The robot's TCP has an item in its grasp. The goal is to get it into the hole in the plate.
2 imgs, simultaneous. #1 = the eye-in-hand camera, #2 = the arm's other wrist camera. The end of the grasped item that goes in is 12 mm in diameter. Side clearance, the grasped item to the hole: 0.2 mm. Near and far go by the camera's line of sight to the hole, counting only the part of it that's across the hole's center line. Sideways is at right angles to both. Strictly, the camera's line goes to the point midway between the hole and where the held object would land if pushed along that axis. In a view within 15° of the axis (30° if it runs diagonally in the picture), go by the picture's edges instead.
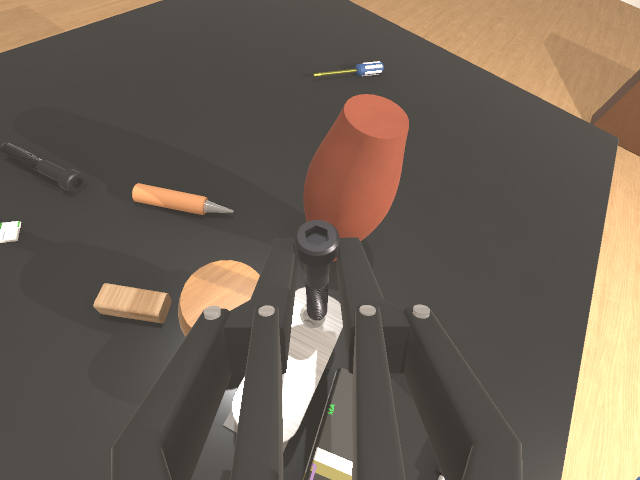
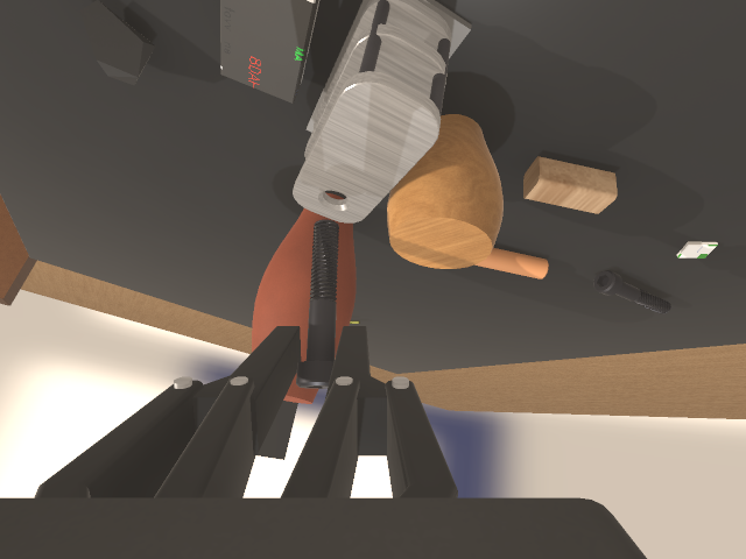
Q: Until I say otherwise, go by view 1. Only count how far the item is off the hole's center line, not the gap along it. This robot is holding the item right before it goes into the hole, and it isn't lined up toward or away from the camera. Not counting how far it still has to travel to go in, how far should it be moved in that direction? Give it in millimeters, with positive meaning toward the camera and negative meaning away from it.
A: -3 mm
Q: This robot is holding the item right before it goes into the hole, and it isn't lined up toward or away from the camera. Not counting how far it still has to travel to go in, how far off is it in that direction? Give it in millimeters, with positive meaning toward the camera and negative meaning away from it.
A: +3 mm
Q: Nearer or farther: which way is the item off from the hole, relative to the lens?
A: Nearer
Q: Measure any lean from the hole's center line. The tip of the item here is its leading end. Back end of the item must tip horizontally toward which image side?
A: Right
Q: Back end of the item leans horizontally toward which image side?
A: Left
